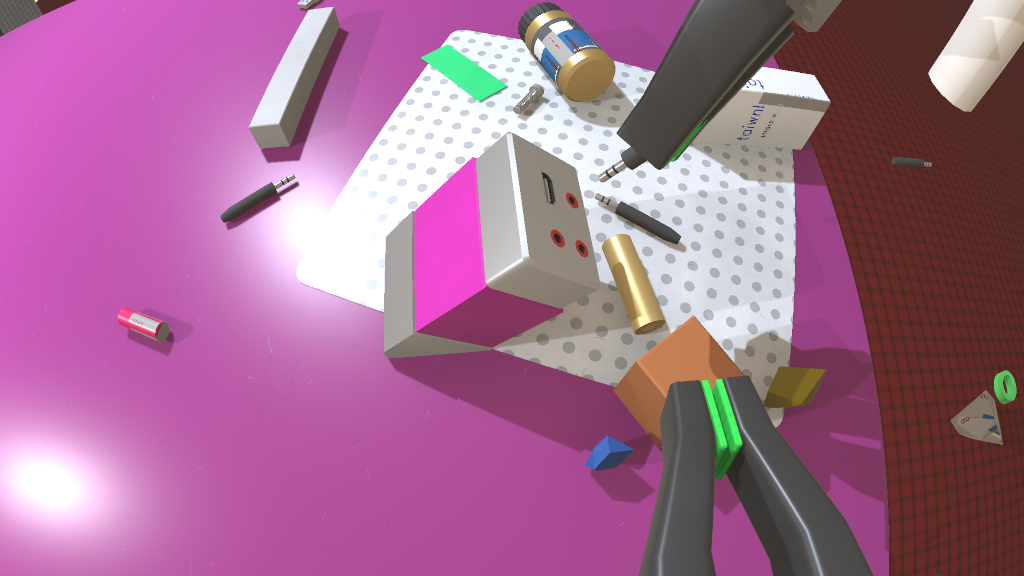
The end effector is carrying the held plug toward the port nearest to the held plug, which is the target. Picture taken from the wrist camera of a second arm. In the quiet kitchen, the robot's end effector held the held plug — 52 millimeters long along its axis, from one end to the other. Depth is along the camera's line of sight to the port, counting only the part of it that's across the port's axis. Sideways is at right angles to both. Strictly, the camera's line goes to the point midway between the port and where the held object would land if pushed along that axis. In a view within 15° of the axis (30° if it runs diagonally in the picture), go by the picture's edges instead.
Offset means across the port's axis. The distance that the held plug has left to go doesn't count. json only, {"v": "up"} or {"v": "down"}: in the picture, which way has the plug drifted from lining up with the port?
{"v": "up"}
